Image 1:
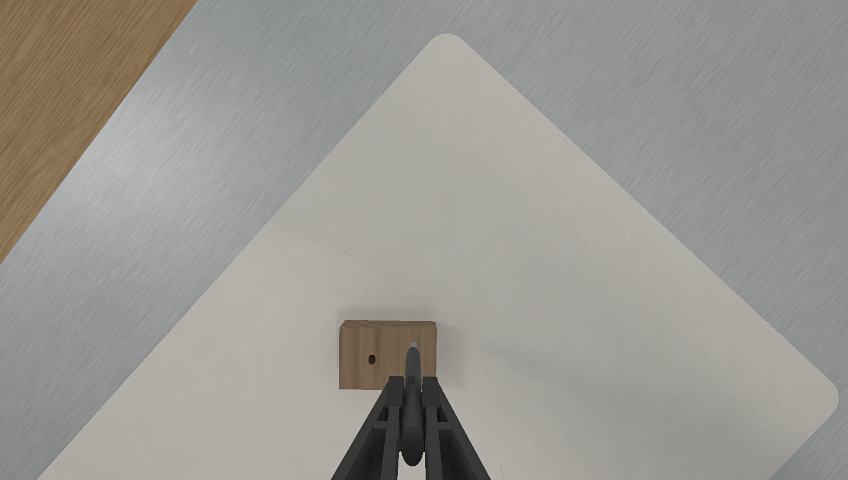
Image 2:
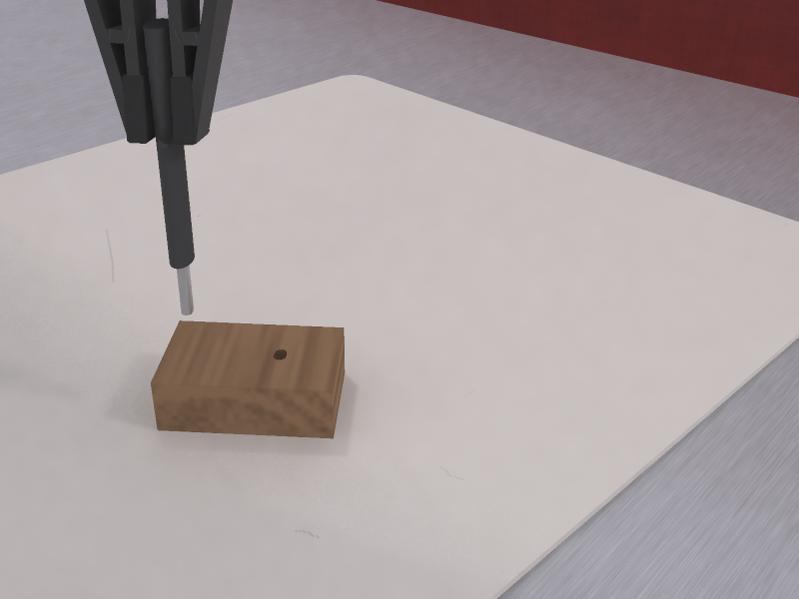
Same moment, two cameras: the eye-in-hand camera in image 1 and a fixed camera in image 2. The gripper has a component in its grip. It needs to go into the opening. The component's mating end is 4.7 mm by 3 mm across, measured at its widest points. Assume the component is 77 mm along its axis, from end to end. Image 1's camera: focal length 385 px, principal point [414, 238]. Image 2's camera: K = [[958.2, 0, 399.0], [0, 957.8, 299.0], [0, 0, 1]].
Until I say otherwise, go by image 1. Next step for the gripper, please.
Swing the component's rear end 2° towards the camera, pivoting on its tip. Move the component 19 mm left and 18 mm away from the camera. Then push it straight in.
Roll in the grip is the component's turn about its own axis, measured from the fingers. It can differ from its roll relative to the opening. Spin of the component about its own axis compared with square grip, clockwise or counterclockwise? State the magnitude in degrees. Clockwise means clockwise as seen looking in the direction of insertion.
2° counterclockwise
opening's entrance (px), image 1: [371, 359]
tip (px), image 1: [413, 346]
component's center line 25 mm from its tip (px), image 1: [413, 368]
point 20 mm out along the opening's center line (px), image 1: [367, 374]
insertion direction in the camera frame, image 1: [0.00, -0.03, 1.00]
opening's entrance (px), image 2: [280, 354]
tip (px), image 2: [187, 311]
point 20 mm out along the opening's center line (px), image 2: [276, 296]
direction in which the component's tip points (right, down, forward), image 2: [-0.02, 0.88, 0.48]
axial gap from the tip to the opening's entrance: 23 mm
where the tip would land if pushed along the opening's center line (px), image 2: [195, 380]
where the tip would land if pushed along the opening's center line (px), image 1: [413, 333]
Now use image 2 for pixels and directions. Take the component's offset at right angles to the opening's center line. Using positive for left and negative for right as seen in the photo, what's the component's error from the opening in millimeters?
+25 mm
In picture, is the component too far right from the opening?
No
